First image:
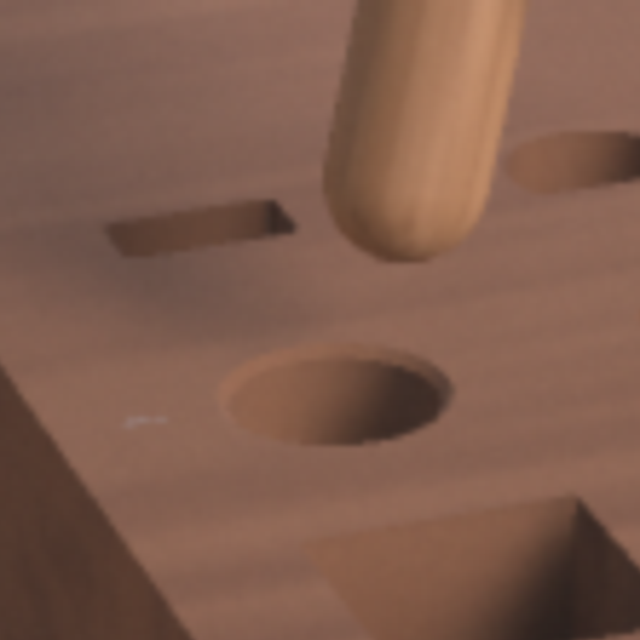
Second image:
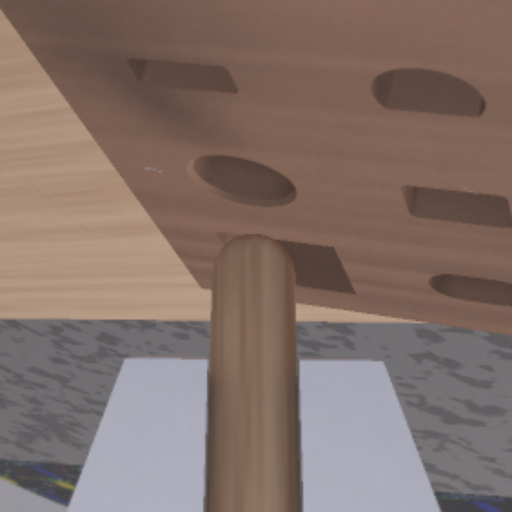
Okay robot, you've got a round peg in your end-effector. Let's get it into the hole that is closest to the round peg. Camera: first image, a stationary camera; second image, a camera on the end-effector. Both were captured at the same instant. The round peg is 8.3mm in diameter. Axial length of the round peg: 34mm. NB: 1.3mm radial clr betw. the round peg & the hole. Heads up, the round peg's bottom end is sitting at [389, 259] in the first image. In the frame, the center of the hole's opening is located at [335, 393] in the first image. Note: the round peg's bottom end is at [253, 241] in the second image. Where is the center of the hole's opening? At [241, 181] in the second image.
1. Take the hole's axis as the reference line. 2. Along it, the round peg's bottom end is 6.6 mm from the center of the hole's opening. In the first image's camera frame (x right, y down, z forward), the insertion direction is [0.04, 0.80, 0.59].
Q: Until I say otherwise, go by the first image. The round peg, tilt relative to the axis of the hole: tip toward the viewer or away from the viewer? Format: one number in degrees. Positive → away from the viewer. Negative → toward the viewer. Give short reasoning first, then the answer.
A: If it were straight, the round peg would be seen about 66° from end-on
It's seen about 81° from end-on
Its back end leans 81 - 66 = 15° away from the viewer, so its tip points toward the viewer
=> -15

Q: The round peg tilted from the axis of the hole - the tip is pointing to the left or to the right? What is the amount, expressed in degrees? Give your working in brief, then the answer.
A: Tip at [389, 259]
10 mm back along its center line: [430, 58]
If it were straight, that would be at [389, 69]
The difference has a component of 41.9 px to the right
At about 20.55 px/mm, that's 41.9 / 20.55 = 2.0 mm
Its back end leans asin(2.0 / 10) = 12° that way, so its tip points to the left
=> left, 12°
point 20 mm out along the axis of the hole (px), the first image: [332, 13]
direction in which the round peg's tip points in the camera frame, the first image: [-0.18, 0.91, 0.36]
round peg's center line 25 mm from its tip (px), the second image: [253, 471]
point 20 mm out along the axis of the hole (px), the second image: [193, 362]
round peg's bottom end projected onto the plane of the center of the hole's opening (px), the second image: [268, 183]
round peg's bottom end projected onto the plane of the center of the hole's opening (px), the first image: [389, 381]

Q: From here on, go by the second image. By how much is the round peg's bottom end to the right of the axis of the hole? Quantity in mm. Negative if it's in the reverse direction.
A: +2.7

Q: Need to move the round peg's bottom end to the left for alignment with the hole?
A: yes
